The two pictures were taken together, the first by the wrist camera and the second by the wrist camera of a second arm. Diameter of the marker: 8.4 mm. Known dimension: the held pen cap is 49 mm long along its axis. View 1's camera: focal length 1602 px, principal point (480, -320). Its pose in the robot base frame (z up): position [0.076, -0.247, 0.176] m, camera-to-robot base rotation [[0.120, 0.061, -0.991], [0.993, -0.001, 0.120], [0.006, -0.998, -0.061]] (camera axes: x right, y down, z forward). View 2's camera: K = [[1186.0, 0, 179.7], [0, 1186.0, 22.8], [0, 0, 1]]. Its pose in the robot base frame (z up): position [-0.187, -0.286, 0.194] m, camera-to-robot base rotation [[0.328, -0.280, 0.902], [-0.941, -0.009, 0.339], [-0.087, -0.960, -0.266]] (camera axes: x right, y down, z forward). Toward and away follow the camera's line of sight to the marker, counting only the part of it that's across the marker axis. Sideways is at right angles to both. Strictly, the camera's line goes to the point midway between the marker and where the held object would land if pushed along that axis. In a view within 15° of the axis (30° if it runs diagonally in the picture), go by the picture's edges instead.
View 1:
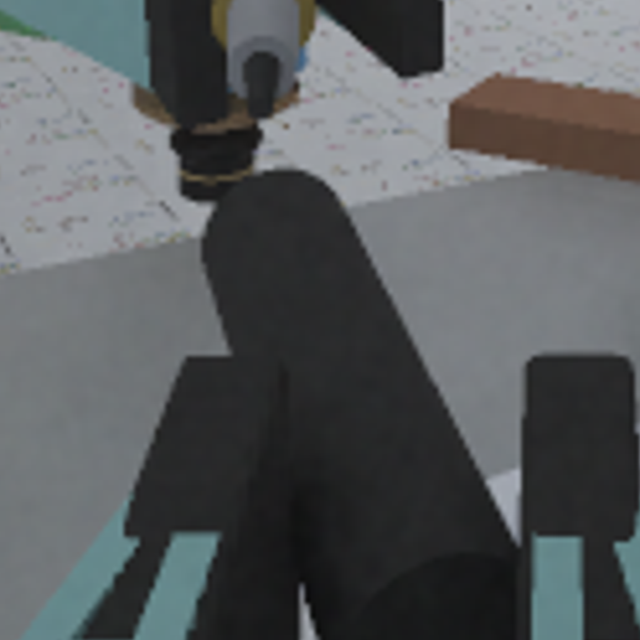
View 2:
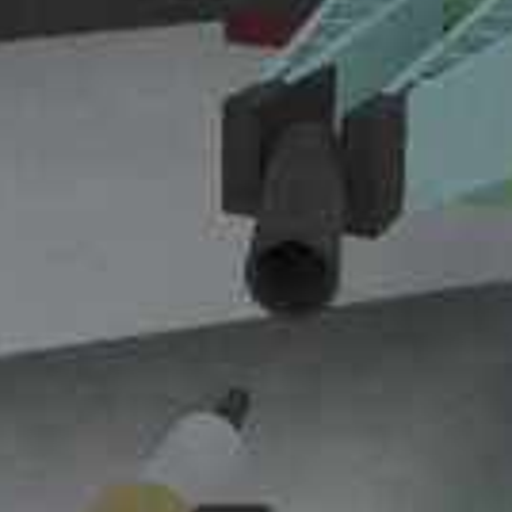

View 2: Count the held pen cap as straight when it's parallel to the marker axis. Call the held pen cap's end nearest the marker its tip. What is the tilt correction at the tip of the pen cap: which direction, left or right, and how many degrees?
Left, 10°
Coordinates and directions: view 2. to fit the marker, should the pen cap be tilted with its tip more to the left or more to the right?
left
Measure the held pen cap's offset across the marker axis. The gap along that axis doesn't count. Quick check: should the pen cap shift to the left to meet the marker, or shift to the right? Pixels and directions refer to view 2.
It should shift to the right.
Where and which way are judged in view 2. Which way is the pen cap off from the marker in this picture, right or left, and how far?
Left, 2.3 mm
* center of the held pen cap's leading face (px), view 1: (274, 237)
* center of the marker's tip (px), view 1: (260, 110)
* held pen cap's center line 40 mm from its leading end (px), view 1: (400, 546)
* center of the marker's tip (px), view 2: (239, 398)
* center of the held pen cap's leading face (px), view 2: (291, 276)
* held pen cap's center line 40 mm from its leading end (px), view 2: (305, 173)
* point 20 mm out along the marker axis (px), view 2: (287, 319)
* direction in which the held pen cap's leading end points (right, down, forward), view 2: [-0.15, 0.20, -0.97]
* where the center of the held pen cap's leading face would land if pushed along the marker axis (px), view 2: (223, 381)
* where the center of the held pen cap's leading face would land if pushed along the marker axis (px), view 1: (276, 93)
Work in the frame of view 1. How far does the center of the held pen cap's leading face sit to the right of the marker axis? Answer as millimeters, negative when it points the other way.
1.6
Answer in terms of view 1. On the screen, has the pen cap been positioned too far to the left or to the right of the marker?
It has been positioned too far to the right.
